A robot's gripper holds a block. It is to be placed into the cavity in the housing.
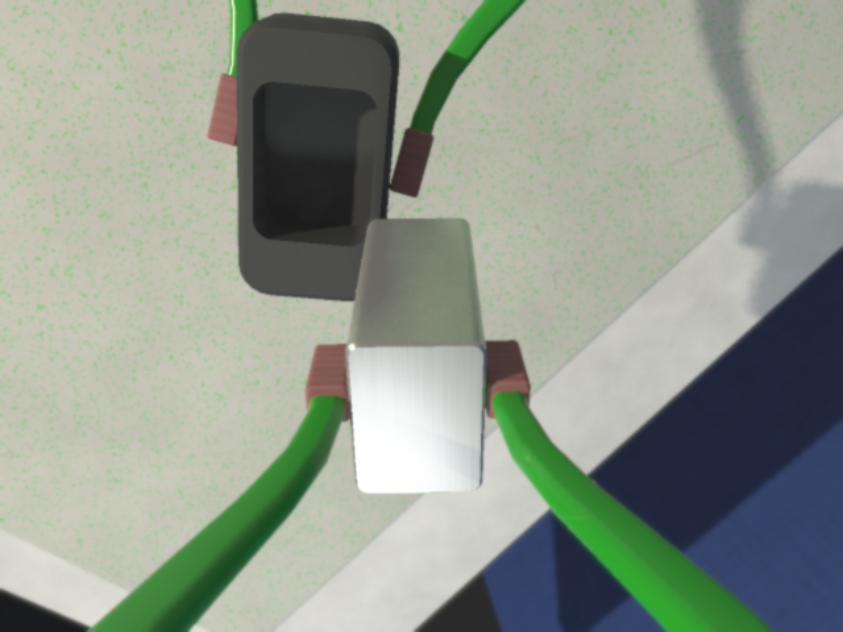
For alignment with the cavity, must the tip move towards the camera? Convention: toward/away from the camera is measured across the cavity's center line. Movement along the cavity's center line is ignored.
yes
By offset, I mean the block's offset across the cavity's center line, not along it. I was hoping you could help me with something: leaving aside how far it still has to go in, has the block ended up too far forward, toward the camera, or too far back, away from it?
back
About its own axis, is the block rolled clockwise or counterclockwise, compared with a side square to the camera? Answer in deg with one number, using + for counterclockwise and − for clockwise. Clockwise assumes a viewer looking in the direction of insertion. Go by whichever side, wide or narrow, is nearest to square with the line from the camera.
2
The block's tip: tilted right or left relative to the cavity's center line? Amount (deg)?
right, 1°
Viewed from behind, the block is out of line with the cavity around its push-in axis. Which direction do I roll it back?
Clockwise
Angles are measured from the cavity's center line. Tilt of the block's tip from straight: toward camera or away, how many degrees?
Toward, 4°
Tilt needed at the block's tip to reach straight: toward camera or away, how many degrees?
Away, 4°
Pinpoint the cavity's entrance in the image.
(313, 168)
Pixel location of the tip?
(419, 281)
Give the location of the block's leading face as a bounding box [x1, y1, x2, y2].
[369, 219, 467, 338]
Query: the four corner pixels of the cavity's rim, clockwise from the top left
(252, 79), (378, 92), (367, 248), (252, 238)
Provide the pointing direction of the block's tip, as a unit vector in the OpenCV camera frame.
[0.01, -0.49, 0.87]
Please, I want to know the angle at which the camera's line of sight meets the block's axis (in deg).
27°
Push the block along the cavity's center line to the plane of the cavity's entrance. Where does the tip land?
(419, 268)
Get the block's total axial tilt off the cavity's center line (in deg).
4°
